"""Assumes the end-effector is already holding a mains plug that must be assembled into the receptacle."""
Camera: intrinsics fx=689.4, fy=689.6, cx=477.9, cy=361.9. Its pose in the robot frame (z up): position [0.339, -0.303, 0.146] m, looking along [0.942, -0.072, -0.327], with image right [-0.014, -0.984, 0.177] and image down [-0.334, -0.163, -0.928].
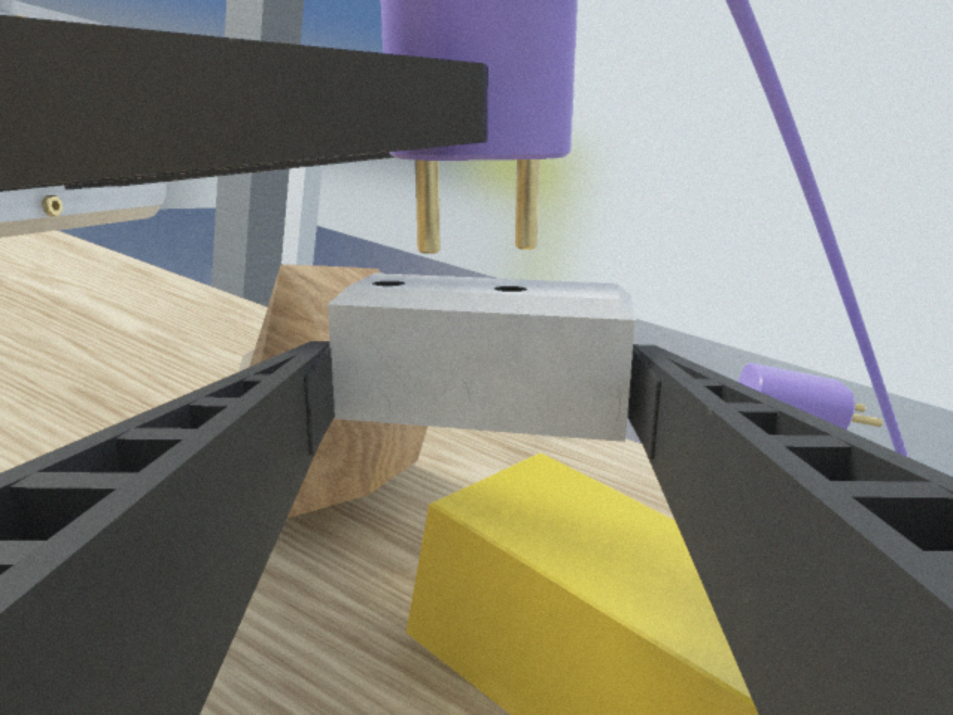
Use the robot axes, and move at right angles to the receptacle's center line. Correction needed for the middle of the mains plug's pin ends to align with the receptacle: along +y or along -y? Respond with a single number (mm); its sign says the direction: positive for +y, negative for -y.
5.0
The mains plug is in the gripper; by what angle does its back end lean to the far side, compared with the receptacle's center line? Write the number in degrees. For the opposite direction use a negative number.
-3
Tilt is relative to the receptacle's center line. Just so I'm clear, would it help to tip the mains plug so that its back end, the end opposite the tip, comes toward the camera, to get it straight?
No
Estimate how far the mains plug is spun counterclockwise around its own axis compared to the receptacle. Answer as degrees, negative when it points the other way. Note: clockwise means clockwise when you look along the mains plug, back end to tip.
23
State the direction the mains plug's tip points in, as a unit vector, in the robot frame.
[0.01, -0.18, -0.98]
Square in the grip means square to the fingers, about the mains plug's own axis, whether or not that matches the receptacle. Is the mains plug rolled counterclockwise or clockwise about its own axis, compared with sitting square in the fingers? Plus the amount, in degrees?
23 degrees counterclockwise
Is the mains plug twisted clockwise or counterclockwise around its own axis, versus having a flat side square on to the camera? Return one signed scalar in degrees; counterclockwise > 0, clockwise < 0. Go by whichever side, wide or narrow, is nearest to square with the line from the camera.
13
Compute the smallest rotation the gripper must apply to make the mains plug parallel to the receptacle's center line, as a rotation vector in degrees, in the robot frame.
[1, 3, -1]
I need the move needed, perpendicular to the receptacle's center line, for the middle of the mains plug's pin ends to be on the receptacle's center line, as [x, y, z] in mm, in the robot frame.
[-28.2, 5.0, 0.5]
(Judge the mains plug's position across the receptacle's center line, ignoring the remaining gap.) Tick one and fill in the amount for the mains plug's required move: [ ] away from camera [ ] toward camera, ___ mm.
Toward camera, 28.2 mm
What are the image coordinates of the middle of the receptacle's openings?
(448, 286)
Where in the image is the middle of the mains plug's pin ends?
(478, 250)
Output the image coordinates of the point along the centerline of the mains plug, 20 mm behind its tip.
(478, 140)
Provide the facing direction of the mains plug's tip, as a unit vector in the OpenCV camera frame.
[0.00, 0.94, 0.34]
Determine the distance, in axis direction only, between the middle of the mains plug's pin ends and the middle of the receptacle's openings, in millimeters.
1.8
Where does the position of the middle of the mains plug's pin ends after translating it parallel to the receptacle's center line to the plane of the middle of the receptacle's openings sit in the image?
(478, 259)
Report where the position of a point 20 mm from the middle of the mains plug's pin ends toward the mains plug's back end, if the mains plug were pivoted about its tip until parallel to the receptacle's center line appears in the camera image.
(479, 140)
